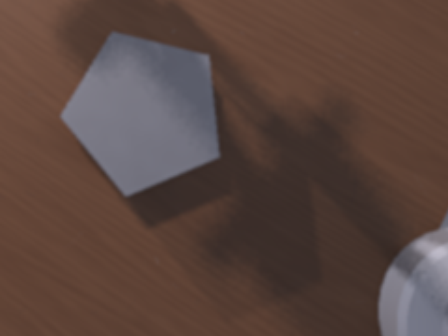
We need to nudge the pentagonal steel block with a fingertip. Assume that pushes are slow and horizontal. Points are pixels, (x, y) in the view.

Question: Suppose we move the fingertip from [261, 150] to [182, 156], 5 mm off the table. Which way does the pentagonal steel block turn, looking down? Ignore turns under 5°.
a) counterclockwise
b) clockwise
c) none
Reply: b
